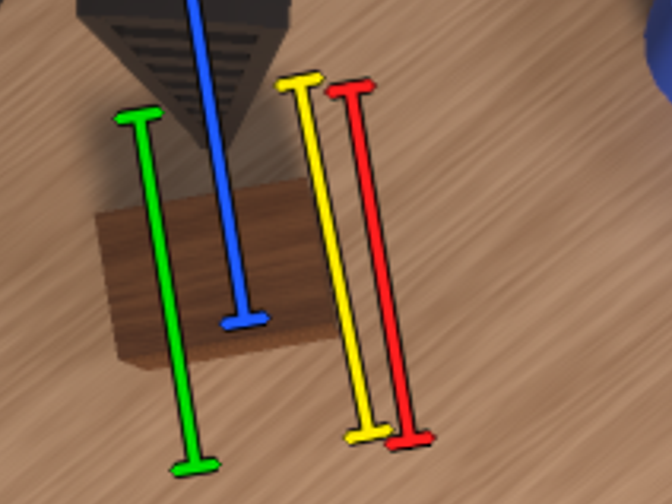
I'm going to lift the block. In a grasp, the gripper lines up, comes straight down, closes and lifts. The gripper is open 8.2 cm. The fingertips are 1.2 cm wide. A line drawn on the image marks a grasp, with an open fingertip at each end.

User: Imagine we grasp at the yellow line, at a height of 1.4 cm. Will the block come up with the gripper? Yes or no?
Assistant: Yes
